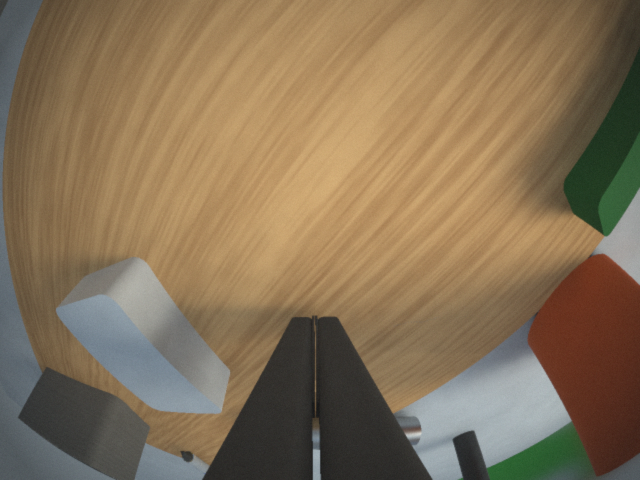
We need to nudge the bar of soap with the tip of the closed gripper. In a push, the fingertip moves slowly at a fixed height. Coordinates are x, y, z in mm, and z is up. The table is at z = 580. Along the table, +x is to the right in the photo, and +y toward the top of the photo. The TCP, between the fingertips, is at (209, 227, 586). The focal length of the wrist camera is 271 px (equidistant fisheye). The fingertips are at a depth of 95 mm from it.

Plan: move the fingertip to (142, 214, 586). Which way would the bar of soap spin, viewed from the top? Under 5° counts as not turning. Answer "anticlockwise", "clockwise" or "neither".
neither

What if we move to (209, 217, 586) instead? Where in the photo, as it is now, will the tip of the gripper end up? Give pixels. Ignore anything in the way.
(315, 341)

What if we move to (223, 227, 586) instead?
(350, 325)

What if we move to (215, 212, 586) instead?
(328, 349)

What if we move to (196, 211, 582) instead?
(282, 344)
